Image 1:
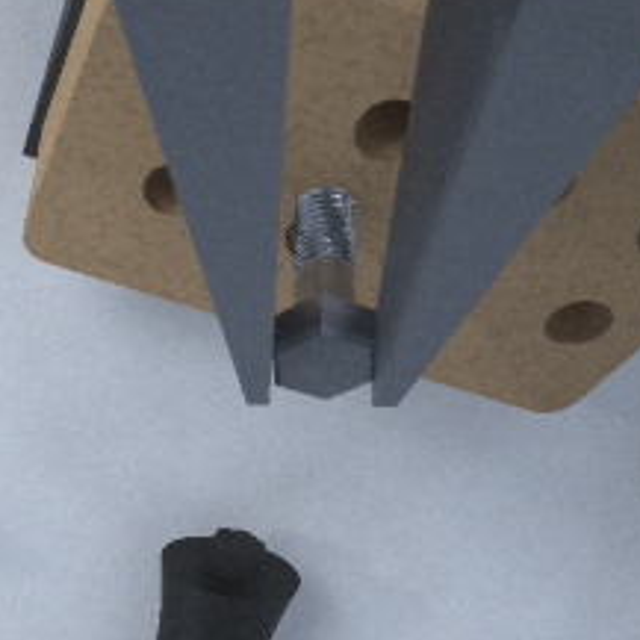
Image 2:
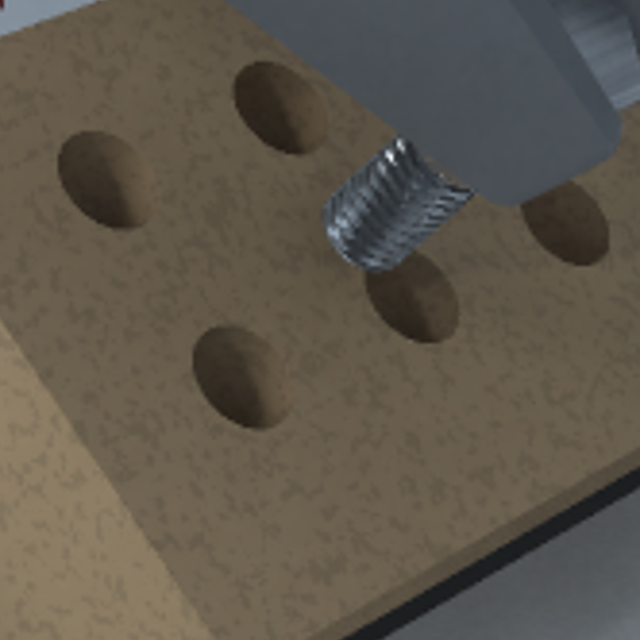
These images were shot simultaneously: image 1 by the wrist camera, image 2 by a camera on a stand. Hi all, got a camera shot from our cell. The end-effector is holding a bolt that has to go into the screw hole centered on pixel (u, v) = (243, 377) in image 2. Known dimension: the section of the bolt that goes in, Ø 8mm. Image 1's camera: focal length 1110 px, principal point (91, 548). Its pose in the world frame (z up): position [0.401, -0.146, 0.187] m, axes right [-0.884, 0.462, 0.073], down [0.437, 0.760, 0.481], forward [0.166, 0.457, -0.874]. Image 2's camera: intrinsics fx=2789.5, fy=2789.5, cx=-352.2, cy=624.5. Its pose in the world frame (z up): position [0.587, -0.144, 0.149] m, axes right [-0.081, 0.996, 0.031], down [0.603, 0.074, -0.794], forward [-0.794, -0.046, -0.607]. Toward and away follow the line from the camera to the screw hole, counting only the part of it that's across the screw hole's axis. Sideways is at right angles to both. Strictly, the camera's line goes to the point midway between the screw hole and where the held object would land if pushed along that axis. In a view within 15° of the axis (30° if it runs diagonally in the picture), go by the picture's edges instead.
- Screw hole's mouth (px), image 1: (177, 191)
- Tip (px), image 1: (324, 207)
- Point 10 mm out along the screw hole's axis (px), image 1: (172, 243)
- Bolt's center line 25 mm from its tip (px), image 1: (324, 349)
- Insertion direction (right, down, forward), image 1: [0.10, -0.86, 0.50]
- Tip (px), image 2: (359, 234)
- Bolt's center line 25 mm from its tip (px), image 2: (551, 60)
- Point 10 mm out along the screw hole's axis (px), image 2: (315, 313)
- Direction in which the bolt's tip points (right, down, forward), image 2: [-0.37, 0.41, 0.83]
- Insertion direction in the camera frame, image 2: [-0.37, 0.41, 0.83]
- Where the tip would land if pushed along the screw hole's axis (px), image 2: (350, 242)
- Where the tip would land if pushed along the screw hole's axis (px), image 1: (324, 200)
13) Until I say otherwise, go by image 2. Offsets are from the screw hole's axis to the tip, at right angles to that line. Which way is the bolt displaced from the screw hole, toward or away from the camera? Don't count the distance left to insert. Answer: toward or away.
away
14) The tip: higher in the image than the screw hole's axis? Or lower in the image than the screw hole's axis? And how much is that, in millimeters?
Higher, 2.3 mm
